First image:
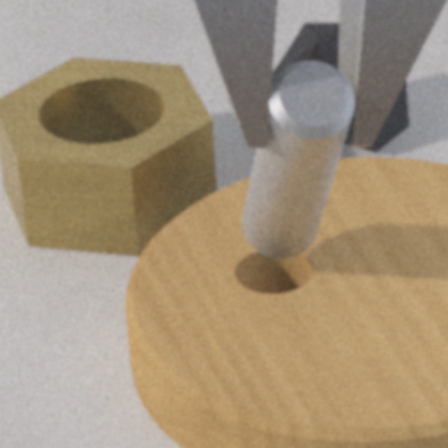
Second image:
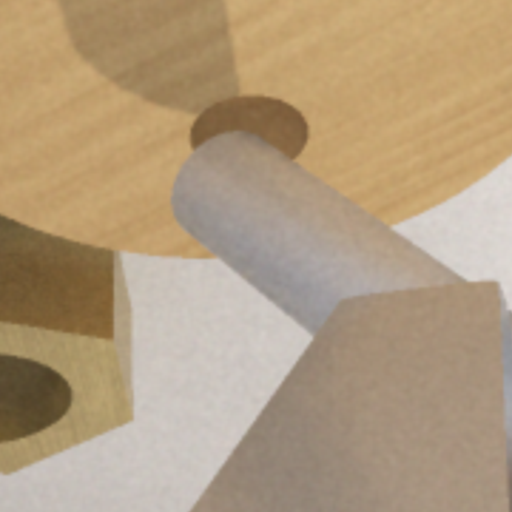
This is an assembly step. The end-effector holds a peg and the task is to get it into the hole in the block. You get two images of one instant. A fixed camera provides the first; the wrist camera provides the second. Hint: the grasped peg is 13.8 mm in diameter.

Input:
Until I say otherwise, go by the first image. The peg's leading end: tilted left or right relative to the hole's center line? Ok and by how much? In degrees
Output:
left, 7°
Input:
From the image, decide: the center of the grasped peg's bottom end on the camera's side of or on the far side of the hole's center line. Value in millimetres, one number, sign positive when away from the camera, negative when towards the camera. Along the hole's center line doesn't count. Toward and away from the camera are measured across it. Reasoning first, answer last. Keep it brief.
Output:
The first image: leading end at (279, 226), hole at (274, 270)
The second image: leading end at (217, 179), hole at (250, 136)
Let g be the gap along the axis, d the offset away from the first image's camera, and s the offset to the right in the first image
s ≈ 1.2 mm
In the first image it looks 7.9 mm out along the axis: 0.82 g + 0.57 d = 7.9
In the second image it looks -4.2 mm across the axis (right is positive): -0.98 d - 0.21 s = -4.2
Solving: g = 6.8 mm, d = 4.0 mm
Answer: +4.0
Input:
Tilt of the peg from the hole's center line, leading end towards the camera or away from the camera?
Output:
away
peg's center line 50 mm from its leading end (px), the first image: (310, 104)
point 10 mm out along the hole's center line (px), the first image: (272, 224)
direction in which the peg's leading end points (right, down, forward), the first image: [-0.08, 0.36, 0.93]
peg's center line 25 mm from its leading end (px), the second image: (349, 279)
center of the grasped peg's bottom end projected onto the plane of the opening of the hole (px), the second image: (214, 137)
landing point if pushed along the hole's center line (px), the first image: (280, 258)
